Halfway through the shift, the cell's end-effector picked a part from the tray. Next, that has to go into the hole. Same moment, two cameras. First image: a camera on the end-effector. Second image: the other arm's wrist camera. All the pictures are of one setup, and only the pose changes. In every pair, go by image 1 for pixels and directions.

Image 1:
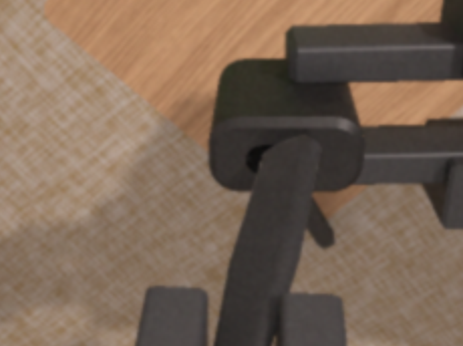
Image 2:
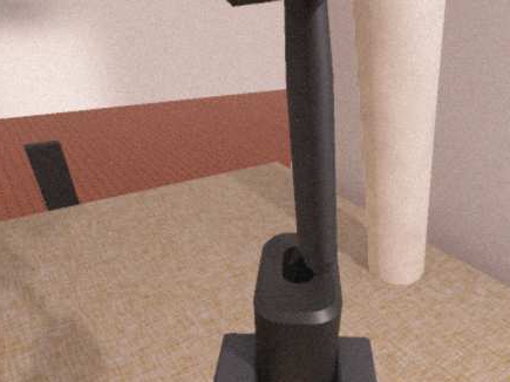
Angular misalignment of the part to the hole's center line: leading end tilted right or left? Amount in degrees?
right, 10°
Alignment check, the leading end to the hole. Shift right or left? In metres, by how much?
left, 0.0033 m
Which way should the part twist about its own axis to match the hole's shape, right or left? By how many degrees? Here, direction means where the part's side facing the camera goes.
right, 26°
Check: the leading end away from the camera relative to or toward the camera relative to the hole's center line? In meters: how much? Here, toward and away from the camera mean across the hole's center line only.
toward, 0.0043 m
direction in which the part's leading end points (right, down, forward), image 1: [0.21, -0.59, 0.78]

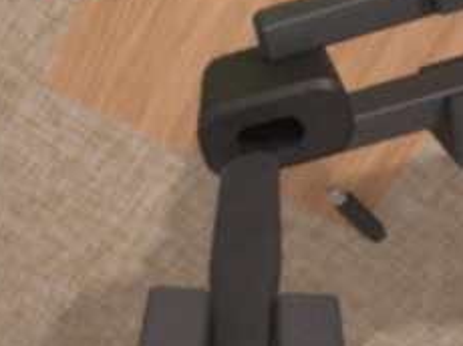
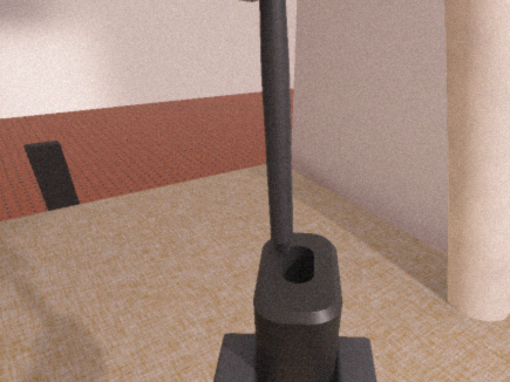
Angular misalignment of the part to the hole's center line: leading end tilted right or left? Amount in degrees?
right, 3°
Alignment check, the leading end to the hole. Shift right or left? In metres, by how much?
right, 0.0053 m
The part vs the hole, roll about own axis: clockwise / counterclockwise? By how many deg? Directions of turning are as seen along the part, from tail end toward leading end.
counterclockwise, 1°
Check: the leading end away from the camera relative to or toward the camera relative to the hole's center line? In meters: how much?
away, 0.0049 m
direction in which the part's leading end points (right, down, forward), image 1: [0.05, -0.52, 0.85]

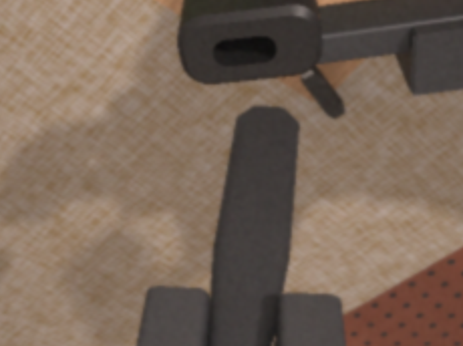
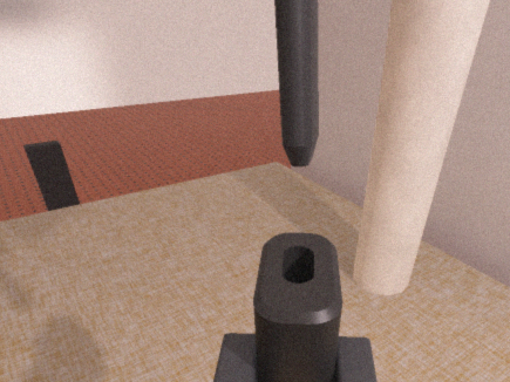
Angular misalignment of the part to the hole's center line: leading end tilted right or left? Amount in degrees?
right, 6°
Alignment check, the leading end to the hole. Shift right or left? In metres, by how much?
left, 0.0054 m
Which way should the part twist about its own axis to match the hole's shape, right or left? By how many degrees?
left, 9°
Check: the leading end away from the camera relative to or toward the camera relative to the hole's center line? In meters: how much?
toward, 0.0007 m
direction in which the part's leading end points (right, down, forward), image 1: [0.12, -0.72, 0.68]
